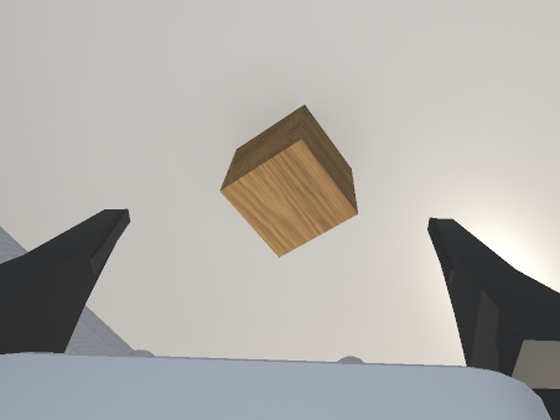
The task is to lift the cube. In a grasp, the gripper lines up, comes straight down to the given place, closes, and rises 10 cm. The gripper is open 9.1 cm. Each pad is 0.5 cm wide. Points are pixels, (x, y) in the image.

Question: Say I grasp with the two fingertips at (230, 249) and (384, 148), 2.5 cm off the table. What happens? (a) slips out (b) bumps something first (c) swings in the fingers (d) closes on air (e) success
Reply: e
